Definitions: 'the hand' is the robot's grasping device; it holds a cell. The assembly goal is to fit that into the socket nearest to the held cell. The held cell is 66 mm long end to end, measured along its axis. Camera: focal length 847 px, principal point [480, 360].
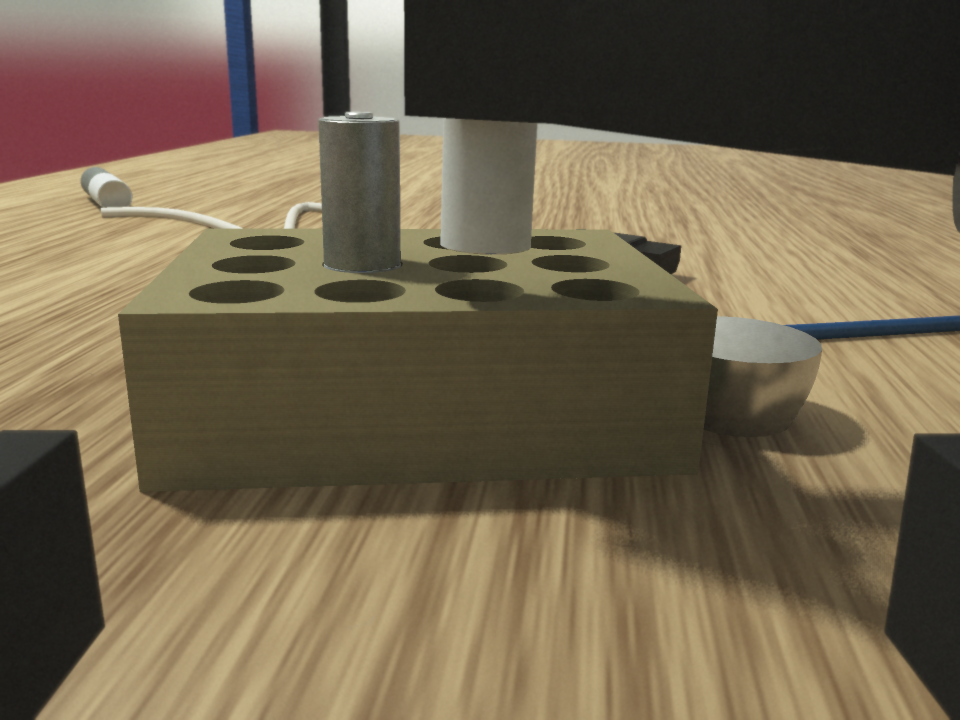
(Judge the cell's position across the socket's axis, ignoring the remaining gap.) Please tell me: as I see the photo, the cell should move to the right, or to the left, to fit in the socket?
To the left
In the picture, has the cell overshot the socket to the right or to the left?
It has overshot to the right.
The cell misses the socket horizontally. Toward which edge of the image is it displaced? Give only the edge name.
right
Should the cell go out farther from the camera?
Yes
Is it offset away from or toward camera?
Toward
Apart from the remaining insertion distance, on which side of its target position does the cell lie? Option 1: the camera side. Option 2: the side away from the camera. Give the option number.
1
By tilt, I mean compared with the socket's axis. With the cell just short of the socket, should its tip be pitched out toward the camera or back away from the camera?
Back away from the camera
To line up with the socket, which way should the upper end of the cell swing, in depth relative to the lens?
Toward the lens
